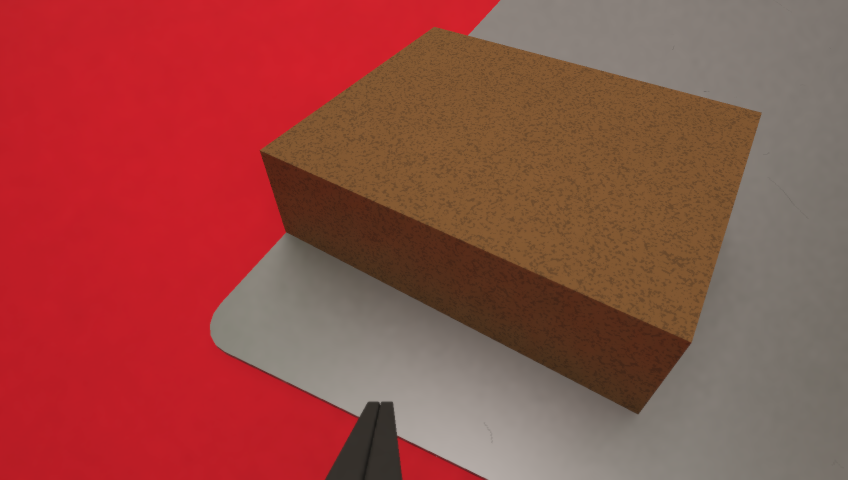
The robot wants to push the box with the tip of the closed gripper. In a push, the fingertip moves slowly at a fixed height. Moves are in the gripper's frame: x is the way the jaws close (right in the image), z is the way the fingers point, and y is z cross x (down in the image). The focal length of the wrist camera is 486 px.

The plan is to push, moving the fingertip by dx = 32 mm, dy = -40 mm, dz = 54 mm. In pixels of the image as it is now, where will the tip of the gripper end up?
[495, 212]

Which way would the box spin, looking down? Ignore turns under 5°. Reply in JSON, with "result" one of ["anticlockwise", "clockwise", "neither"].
{"result": "neither"}
